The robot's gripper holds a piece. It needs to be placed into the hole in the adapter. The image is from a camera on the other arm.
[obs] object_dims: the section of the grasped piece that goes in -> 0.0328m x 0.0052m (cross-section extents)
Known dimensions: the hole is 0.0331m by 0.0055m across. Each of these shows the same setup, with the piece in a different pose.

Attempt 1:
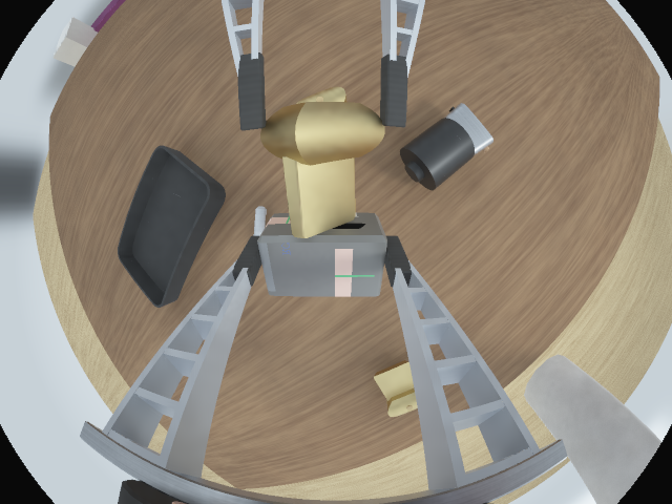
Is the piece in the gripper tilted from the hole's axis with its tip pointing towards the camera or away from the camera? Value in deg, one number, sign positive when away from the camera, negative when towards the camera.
0
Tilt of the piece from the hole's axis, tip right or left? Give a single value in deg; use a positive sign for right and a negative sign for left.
2
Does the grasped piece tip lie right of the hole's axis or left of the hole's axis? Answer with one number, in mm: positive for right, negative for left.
-0.2

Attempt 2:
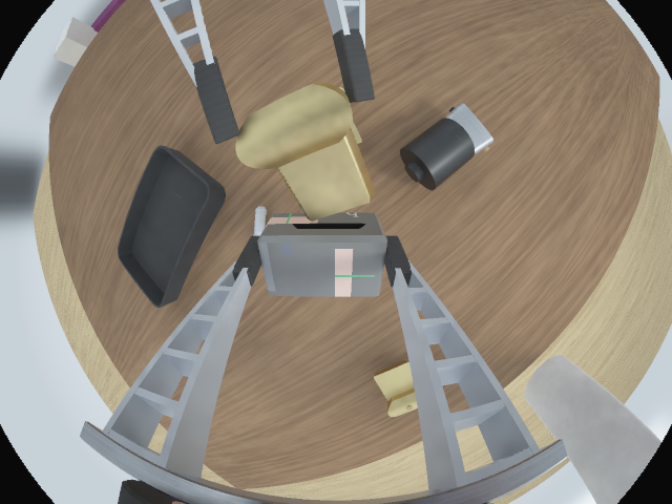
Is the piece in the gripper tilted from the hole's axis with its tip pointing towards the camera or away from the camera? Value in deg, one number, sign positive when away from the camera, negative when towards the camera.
11
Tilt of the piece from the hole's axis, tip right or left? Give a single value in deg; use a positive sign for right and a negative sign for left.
22
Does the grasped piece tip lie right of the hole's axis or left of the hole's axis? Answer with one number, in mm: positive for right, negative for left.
4.8

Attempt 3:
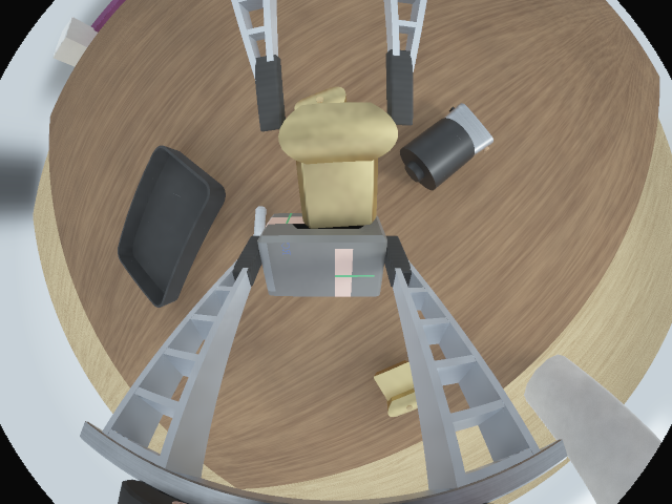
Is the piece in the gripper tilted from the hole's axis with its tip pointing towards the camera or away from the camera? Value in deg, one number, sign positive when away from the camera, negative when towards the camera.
3
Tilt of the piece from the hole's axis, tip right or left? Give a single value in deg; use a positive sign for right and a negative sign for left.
3
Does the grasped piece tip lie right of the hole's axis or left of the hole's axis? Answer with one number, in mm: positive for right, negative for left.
5.1
